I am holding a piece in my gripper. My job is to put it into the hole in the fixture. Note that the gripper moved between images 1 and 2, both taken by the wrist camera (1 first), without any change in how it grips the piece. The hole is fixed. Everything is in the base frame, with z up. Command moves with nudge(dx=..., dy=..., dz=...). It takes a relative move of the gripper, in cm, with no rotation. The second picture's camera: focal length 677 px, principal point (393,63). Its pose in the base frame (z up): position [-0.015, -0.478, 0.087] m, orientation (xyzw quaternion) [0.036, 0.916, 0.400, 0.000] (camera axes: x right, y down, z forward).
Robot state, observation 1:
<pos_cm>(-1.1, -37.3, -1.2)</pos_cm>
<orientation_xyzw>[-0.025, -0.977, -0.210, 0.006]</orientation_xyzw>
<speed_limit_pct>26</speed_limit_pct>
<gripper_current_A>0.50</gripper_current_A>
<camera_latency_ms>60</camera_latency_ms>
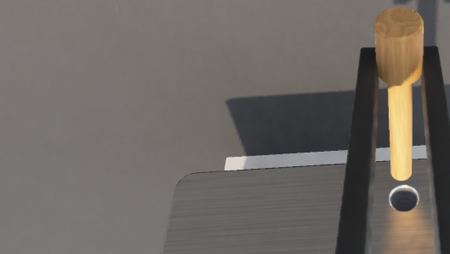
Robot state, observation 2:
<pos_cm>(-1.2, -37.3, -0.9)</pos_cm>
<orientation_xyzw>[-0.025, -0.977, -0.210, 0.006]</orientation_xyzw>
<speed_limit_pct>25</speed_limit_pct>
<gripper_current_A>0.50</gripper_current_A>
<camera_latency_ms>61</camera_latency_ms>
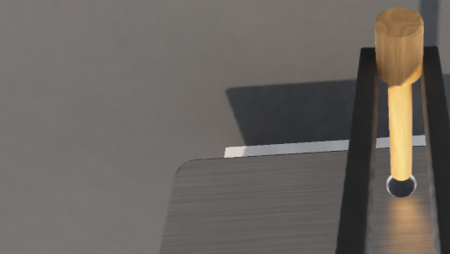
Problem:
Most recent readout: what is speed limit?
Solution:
25%

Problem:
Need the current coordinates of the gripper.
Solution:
(-1.2, -37.3, -0.9)
